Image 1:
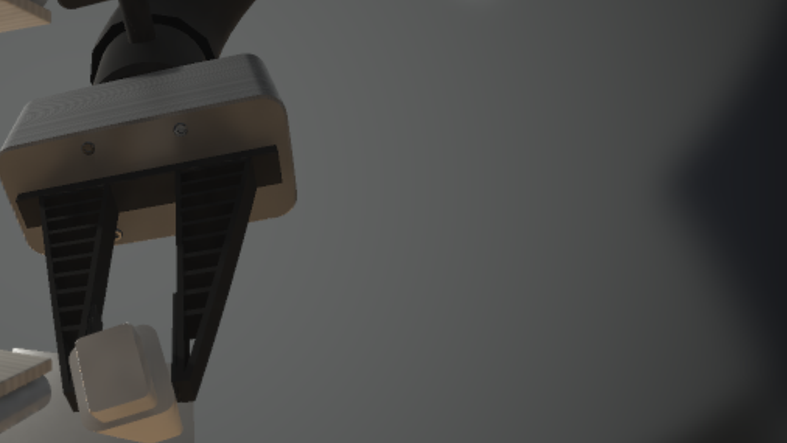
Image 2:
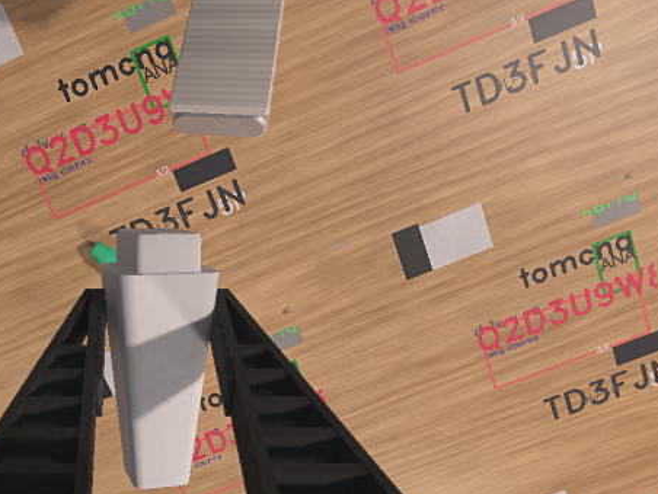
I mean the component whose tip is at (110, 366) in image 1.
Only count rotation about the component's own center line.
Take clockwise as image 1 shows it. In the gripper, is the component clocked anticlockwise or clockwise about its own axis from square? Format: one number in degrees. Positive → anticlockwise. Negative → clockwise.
12

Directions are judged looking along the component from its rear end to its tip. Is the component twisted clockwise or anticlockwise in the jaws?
clockwise

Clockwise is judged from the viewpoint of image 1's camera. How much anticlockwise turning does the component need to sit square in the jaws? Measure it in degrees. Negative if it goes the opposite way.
-12
